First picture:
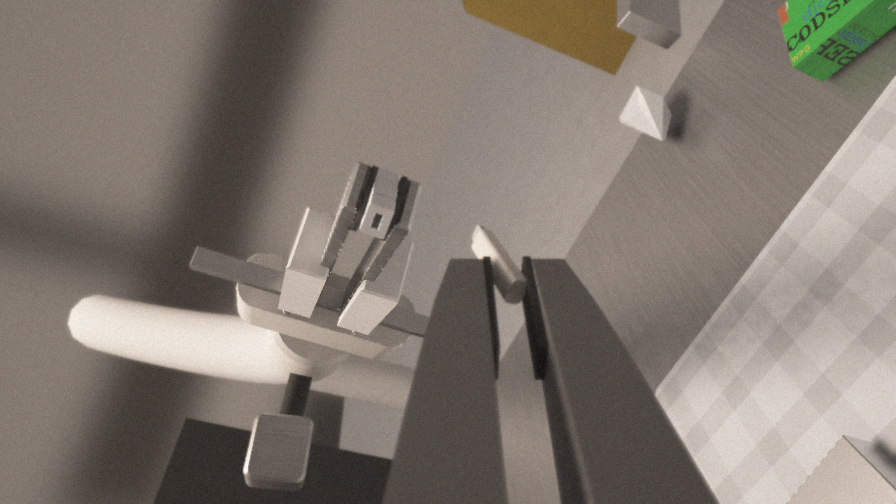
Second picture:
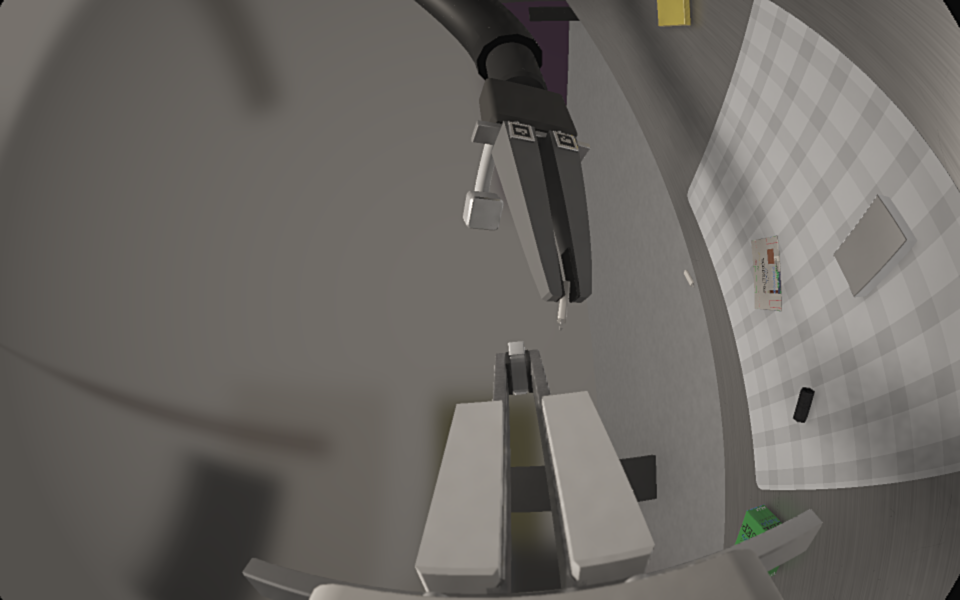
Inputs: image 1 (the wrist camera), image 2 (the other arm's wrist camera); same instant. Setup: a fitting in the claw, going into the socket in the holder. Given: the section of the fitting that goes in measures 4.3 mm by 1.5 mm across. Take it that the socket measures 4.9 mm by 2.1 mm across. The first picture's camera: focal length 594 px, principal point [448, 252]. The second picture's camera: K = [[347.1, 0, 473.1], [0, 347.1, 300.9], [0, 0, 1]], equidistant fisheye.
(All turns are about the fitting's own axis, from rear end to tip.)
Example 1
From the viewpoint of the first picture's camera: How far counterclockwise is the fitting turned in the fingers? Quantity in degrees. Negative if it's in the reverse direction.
-22

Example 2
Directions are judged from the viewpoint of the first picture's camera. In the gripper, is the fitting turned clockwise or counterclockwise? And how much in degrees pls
22 degrees clockwise

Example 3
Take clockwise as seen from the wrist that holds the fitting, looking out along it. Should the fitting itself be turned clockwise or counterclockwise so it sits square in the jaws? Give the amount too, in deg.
22 degrees counterclockwise

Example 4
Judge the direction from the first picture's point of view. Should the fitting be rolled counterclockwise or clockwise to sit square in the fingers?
counterclockwise
